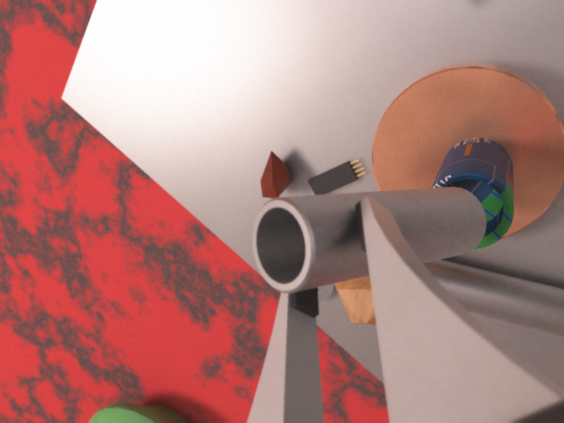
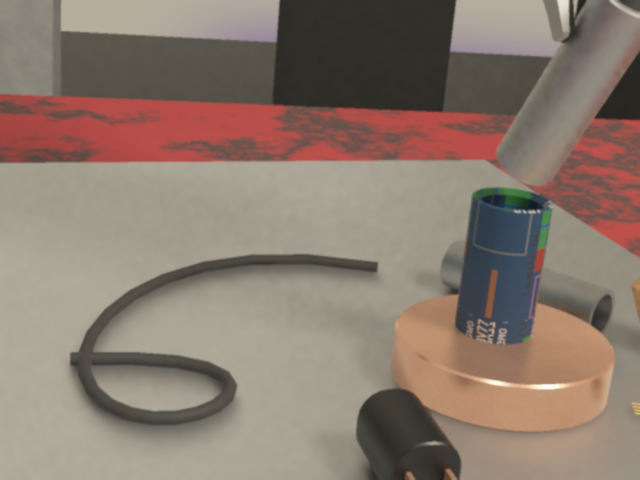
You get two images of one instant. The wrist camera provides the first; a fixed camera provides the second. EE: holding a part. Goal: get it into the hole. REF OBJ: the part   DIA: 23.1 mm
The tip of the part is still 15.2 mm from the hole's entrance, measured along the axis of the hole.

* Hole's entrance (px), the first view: [467, 211]
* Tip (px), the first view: [453, 220]
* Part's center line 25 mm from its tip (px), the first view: [409, 227]
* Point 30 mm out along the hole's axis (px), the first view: [460, 246]
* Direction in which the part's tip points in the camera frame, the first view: [0.77, -0.06, 0.64]
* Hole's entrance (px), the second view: [512, 199]
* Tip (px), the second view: [525, 163]
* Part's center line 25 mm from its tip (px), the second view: [557, 113]
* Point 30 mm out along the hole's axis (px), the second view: [523, 120]
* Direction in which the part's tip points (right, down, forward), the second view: [-0.32, 0.65, 0.69]
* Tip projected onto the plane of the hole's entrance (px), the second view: [519, 202]
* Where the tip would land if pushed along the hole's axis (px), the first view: [457, 205]
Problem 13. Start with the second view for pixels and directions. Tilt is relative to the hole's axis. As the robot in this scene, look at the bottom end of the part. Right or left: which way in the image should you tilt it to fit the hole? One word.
right
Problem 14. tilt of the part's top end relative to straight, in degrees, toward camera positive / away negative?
+23°
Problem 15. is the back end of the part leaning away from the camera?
no
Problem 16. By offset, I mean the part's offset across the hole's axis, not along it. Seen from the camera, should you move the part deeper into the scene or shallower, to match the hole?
Deeper
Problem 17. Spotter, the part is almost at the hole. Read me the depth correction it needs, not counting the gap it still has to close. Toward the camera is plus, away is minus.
-3.3 mm
